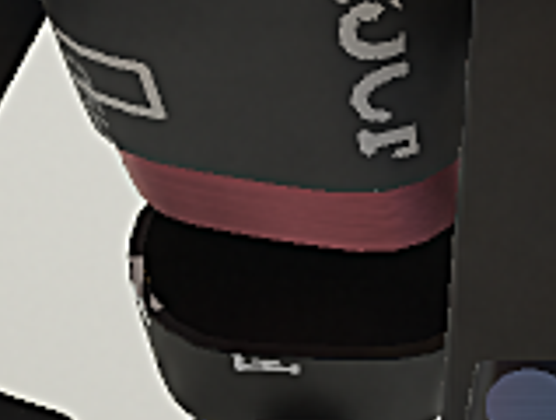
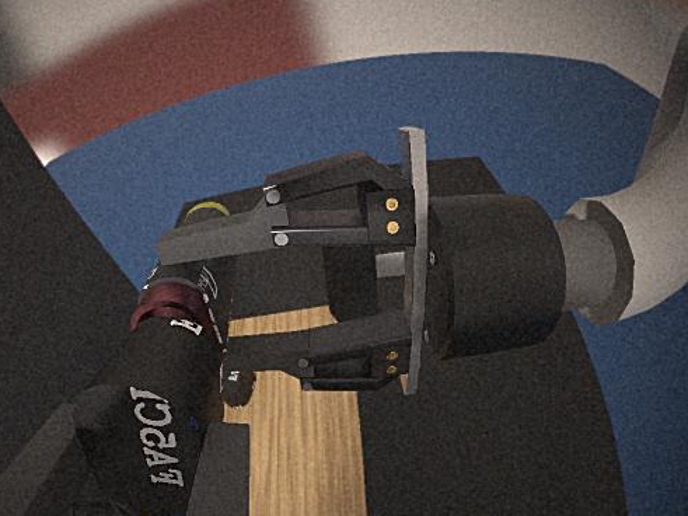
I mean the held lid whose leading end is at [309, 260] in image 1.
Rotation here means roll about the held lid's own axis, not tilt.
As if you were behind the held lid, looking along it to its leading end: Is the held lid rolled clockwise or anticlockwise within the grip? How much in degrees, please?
0°
